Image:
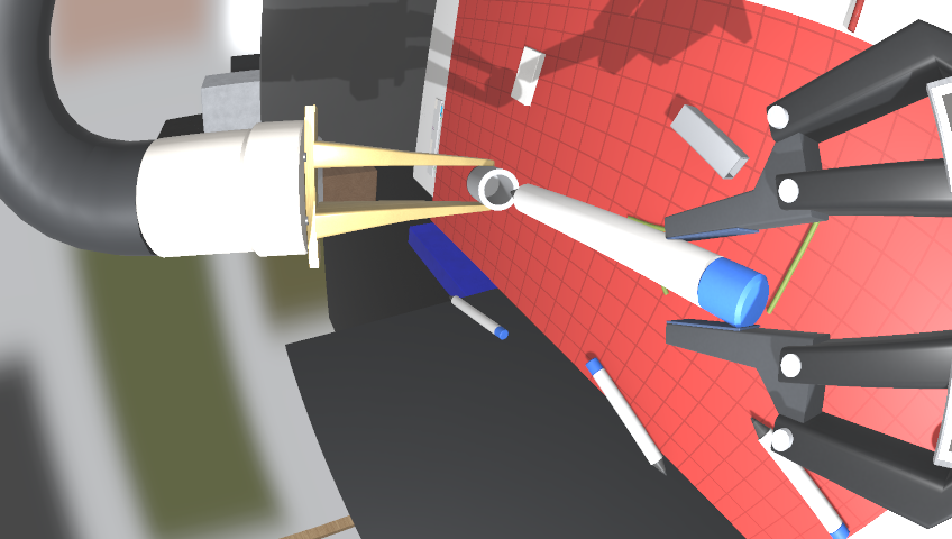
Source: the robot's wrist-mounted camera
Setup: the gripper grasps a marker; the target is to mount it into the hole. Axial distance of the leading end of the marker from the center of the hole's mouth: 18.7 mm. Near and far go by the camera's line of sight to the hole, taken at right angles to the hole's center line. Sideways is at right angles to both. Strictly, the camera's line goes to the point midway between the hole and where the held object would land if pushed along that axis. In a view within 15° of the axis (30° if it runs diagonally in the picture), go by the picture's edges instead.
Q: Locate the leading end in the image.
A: (511, 192)
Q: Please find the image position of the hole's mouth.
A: (499, 189)
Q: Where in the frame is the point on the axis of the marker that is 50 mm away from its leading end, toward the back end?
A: (563, 213)
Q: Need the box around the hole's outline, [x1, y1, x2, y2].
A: [484, 174, 513, 205]
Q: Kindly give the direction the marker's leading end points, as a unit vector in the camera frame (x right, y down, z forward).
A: [-0.33, -0.34, 0.88]
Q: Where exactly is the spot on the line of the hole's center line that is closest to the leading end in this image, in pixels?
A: (509, 195)
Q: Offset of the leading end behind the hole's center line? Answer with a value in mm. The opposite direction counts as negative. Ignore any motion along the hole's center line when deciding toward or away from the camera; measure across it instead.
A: 0.1
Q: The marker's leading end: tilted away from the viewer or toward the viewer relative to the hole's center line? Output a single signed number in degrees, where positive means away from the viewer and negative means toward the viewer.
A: -6
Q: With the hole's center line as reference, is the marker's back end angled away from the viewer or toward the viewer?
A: away
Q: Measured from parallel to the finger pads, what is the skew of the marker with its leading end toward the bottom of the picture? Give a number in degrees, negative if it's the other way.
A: -21
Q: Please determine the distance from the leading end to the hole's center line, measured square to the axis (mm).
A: 1.7 mm
